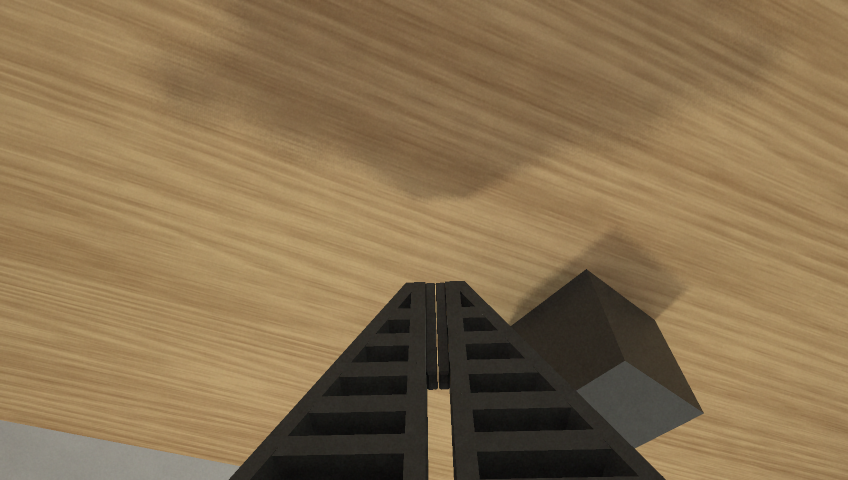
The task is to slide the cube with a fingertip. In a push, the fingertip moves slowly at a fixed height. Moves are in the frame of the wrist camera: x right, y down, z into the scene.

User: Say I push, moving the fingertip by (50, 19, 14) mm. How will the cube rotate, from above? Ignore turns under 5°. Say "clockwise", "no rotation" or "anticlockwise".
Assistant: clockwise

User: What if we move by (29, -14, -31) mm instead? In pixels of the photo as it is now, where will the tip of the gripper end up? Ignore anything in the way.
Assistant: (595, 231)
